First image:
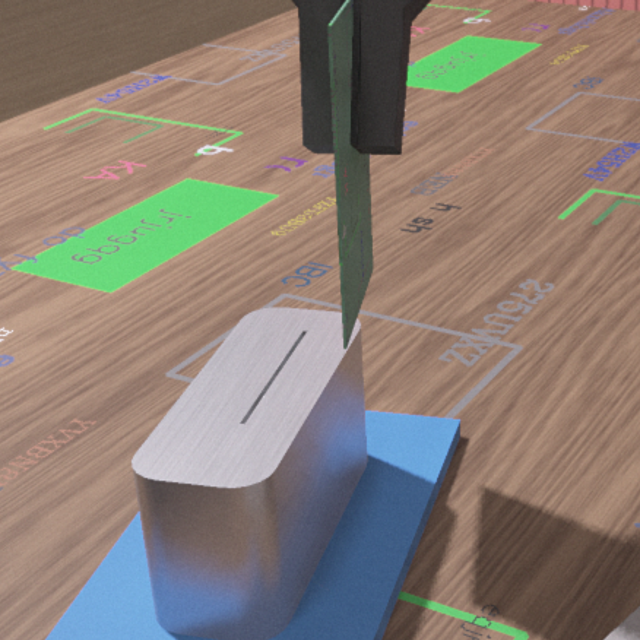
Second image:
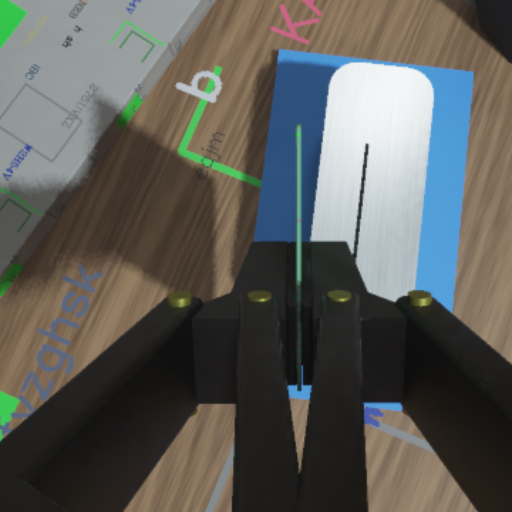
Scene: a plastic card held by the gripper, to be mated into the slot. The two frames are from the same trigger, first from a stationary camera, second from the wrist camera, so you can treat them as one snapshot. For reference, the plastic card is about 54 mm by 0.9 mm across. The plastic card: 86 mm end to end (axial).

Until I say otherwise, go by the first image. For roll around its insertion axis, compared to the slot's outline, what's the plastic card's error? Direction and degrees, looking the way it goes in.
Counterclockwise 7°
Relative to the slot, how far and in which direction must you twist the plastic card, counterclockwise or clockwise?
Twist it 7° clockwise.
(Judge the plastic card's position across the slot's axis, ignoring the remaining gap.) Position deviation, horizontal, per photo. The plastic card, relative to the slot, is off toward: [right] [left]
Right
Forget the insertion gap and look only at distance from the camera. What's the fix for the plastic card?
Move it toward the camera.
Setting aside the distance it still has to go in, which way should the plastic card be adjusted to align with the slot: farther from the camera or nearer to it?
Nearer
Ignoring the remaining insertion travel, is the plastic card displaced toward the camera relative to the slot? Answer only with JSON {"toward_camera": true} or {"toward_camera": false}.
{"toward_camera": false}
